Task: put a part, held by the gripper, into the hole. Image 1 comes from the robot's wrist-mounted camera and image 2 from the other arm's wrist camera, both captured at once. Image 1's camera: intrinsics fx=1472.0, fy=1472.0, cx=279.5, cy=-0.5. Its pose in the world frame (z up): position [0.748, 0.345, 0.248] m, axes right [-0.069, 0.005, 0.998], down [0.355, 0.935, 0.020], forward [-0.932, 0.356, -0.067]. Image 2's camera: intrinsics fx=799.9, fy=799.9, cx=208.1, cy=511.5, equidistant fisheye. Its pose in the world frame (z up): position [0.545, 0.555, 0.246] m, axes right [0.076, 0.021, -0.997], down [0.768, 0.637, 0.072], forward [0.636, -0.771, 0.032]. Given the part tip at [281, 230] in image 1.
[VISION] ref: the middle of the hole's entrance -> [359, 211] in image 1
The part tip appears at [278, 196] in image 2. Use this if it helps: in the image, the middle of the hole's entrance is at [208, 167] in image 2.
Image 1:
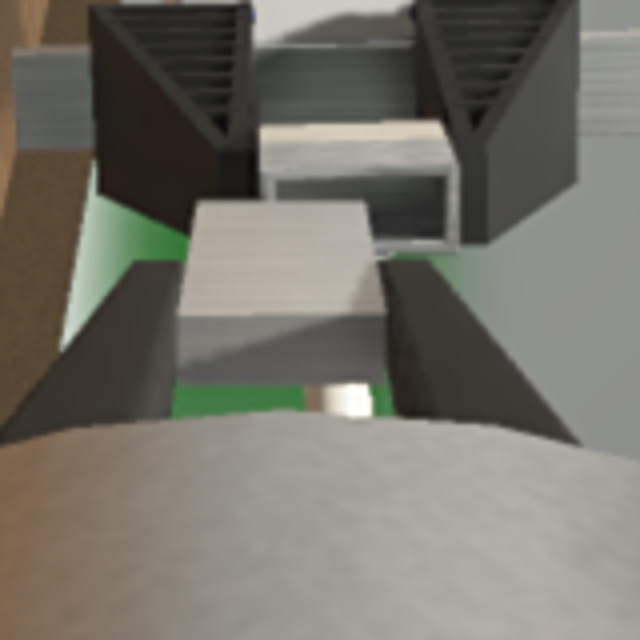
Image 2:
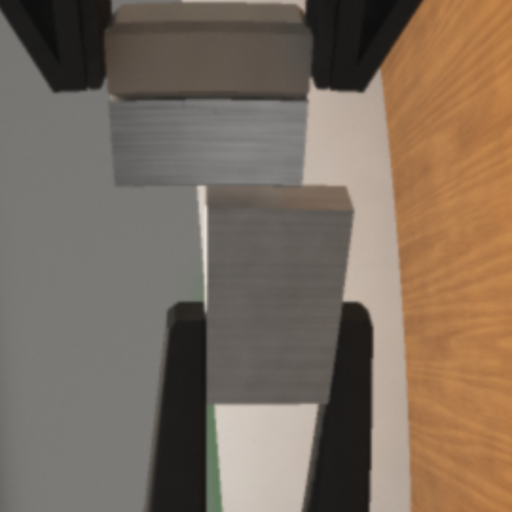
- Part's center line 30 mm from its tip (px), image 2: [268, 350]

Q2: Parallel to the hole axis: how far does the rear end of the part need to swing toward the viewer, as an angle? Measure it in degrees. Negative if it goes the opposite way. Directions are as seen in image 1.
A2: 0

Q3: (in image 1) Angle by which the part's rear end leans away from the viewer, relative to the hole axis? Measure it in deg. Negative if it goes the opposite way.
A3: 0
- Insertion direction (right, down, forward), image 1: [0.00, -0.16, 0.99]
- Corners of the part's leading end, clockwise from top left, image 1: [197, 202], [364, 201], [364, 258], [198, 260]
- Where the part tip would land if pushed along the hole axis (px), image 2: [280, 171]

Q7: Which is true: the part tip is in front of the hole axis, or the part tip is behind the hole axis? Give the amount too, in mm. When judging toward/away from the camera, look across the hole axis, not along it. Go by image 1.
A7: 0 mm
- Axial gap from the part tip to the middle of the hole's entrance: 4 mm
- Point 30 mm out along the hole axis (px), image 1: [373, 293]

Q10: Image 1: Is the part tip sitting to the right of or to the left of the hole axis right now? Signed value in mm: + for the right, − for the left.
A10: -10

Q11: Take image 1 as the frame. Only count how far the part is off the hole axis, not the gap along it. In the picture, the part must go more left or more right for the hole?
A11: More right
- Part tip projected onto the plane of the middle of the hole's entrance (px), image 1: [281, 220]
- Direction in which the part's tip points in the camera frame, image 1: [0.00, -0.16, 0.99]
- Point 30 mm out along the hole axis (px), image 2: [208, 327]

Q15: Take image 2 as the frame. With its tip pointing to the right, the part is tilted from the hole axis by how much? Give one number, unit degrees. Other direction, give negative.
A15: 0
